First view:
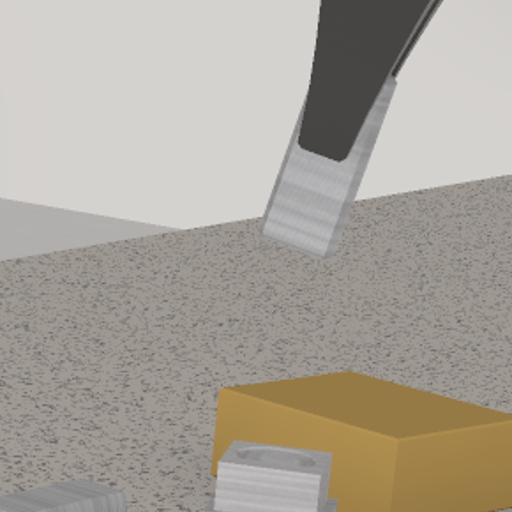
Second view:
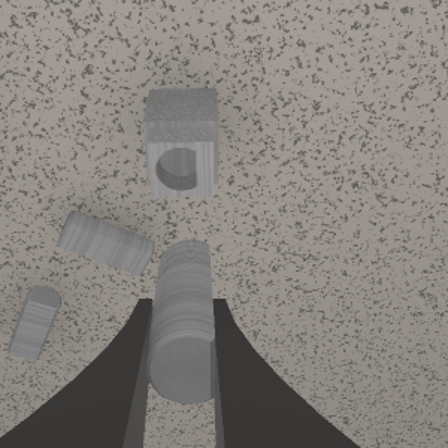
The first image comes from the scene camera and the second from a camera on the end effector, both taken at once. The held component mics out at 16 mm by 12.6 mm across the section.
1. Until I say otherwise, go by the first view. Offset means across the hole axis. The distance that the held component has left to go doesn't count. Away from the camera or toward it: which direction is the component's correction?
Away from the camera.
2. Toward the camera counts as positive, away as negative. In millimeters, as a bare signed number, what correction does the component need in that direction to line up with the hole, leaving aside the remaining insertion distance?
-3.6
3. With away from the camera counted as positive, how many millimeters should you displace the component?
3.6 mm
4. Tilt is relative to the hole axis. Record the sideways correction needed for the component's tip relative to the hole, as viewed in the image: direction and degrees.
Right, 14°
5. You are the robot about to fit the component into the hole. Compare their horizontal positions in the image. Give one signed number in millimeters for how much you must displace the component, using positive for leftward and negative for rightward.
-0.7 mm
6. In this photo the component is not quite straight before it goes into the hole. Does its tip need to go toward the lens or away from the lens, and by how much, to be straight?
Toward the lens, 2°
